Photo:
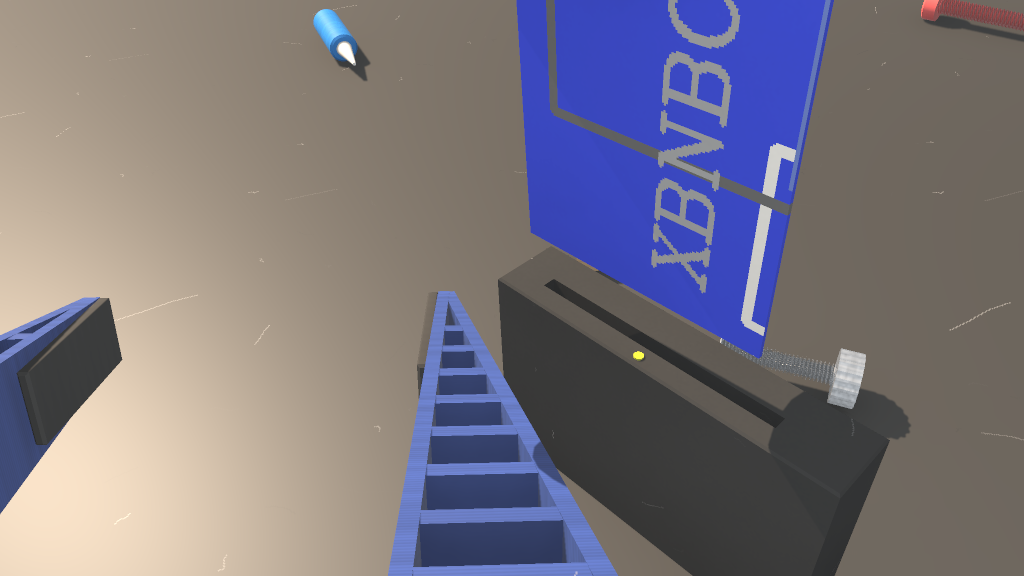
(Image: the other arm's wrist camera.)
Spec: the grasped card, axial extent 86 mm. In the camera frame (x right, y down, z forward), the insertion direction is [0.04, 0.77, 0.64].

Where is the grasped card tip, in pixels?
[634, 288]
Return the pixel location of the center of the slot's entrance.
[652, 345]
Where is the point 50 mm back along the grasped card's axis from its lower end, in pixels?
[647, 35]
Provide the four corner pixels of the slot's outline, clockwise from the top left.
[543, 285], [553, 278], [785, 418], [775, 428]
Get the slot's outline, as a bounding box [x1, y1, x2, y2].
[543, 278, 785, 428]
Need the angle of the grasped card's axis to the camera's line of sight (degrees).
49°
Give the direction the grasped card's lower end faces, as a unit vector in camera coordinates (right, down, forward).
[0.06, 0.75, 0.66]
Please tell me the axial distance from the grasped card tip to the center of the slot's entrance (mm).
11.4 mm
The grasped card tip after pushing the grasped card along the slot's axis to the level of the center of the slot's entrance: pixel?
[631, 333]
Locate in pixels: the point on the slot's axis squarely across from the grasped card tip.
[657, 300]
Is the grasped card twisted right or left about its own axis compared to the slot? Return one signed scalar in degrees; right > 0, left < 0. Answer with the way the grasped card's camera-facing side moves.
+1
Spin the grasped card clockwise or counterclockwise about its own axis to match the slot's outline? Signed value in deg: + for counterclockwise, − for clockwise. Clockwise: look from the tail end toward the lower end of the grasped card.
-1
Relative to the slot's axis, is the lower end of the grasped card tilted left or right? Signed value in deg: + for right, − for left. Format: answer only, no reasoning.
+1
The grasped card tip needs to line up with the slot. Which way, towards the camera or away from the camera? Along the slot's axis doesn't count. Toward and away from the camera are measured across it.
towards
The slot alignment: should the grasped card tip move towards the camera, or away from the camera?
towards
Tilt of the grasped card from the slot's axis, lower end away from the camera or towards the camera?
away
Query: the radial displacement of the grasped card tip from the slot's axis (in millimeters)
5.2 mm
